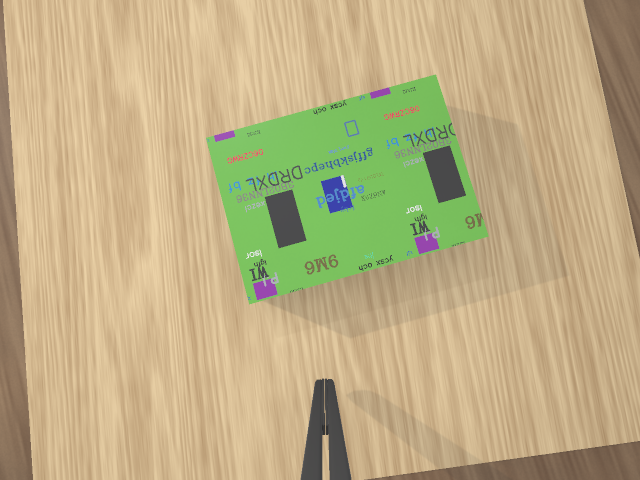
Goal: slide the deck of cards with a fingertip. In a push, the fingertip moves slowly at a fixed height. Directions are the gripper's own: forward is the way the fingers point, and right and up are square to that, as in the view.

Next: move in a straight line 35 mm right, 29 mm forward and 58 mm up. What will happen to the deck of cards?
It slides, and turns counterclockwise by about 20° (seen from above).
